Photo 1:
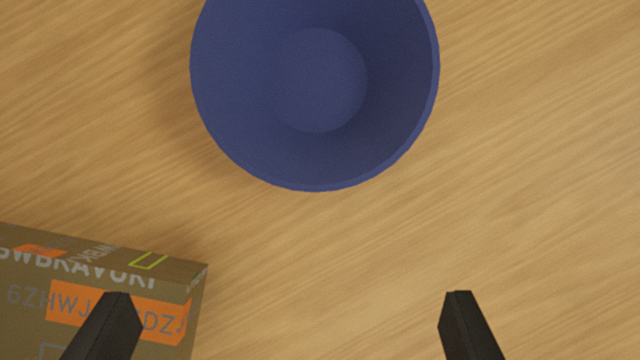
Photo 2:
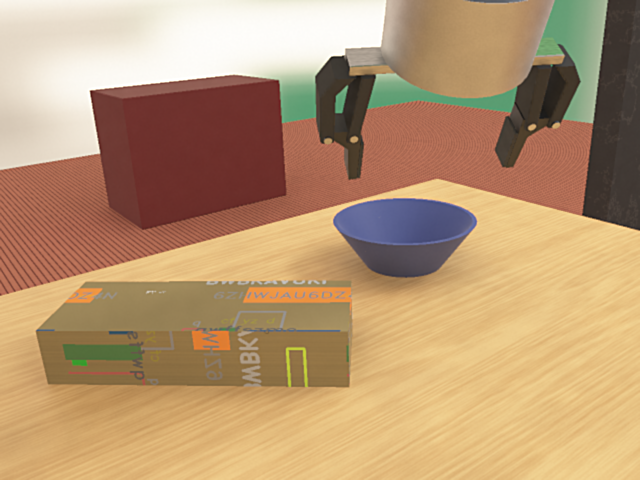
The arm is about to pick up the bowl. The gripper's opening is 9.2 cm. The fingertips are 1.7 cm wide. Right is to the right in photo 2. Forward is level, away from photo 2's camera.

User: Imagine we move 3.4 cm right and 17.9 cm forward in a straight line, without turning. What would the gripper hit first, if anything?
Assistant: Nothing
